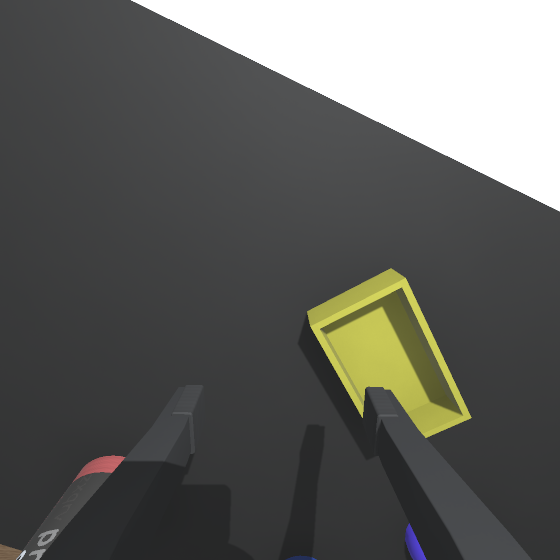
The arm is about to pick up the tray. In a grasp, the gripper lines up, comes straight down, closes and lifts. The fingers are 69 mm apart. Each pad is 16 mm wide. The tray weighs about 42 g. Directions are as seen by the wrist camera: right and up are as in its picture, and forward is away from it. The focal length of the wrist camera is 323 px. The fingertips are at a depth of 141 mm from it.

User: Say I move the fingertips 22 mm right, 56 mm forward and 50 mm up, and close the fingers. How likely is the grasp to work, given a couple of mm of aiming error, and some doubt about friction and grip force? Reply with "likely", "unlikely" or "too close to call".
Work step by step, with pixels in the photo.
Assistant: Open fingertips: (261, 285) and (375, 286)
Their height above the table: 11 mm
Way in: a finger hits the tray at (396, 282).
Answer: unlikely
